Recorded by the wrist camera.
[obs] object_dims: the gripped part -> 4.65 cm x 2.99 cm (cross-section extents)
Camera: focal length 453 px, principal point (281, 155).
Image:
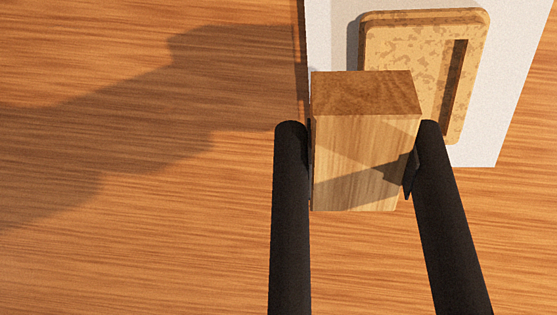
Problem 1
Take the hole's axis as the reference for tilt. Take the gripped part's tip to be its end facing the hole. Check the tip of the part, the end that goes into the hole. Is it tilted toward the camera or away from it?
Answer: Toward the camera
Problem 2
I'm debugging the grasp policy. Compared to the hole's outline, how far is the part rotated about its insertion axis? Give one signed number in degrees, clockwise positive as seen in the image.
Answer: 4°
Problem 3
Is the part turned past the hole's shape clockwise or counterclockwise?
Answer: clockwise
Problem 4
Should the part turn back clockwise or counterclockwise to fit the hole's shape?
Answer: counterclockwise
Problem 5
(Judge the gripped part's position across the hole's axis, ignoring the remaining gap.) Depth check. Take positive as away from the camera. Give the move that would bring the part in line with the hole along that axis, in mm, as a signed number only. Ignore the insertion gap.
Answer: +15.5
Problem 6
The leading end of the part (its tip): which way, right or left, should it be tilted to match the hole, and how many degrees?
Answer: Right, 4°
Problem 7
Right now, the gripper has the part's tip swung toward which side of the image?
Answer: Left
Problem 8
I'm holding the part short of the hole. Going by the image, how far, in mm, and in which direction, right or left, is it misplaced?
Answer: 23.8 mm, left
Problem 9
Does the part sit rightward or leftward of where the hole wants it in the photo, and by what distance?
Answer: Leftward, 23.8 mm
